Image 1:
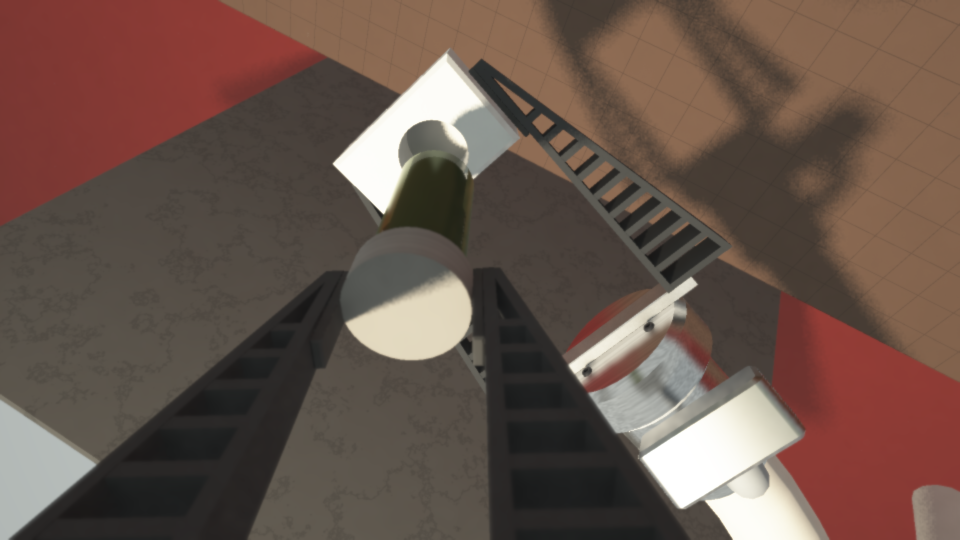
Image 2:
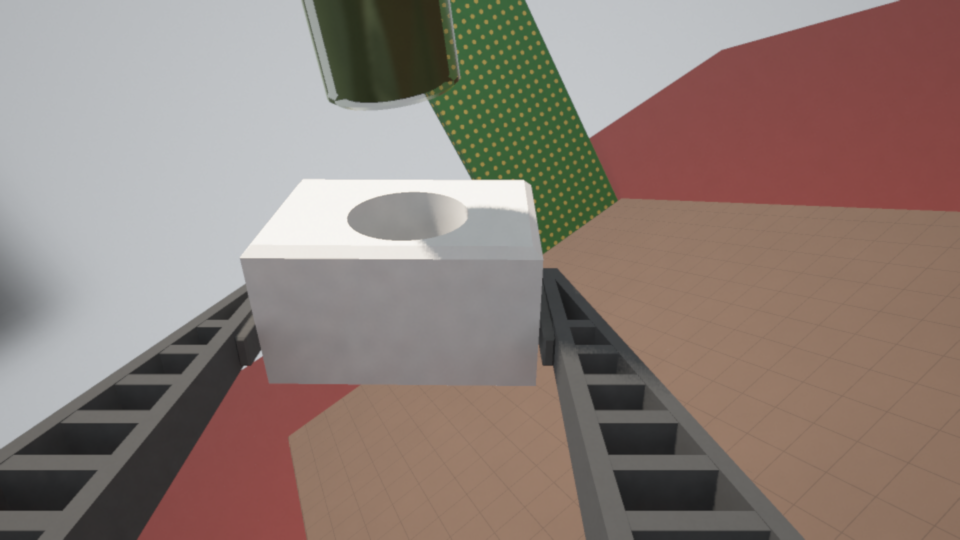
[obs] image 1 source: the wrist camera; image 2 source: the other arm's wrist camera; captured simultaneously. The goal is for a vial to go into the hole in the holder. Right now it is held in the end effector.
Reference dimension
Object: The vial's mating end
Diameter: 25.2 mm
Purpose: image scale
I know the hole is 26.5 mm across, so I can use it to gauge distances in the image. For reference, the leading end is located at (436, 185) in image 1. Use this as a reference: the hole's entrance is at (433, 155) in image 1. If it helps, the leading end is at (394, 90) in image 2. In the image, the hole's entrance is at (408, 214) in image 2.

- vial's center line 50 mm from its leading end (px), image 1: (417, 262)
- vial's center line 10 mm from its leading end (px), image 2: (383, 34)
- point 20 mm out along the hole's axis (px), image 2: (402, 122)
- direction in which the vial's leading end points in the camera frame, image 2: [0.12, 0.83, 0.54]
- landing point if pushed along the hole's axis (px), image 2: (404, 222)
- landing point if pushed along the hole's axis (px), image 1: (440, 164)
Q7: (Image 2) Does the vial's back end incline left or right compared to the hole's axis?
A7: left
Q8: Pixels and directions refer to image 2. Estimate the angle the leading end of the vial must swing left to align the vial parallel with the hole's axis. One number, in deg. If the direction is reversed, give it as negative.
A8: 7
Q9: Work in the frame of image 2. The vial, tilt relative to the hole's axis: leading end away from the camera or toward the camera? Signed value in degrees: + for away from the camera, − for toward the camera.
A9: 3
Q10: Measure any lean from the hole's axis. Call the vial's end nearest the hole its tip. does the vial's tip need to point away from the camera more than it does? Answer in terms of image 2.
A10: no
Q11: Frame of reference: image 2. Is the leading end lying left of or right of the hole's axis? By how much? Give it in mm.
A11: left, 0.9 mm
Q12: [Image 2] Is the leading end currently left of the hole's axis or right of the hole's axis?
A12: left
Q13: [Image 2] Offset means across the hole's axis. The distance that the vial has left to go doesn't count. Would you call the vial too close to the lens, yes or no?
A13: Yes
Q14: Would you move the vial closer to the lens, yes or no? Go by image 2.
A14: No
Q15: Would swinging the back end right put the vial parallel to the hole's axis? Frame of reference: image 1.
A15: yes
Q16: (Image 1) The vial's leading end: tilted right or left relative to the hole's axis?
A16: right
